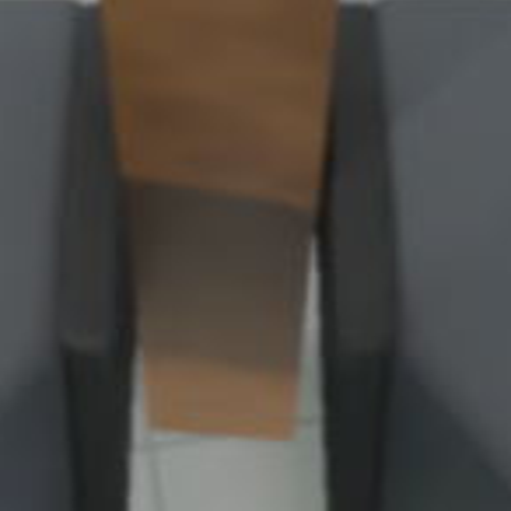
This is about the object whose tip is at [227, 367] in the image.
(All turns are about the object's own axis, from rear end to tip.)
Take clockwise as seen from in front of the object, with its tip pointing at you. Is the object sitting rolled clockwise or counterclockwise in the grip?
Counterclockwise
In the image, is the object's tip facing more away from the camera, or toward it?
Away
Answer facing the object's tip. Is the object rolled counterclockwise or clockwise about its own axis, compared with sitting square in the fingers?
Counterclockwise
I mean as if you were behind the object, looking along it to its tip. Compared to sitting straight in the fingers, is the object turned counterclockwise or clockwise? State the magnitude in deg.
5 degrees clockwise
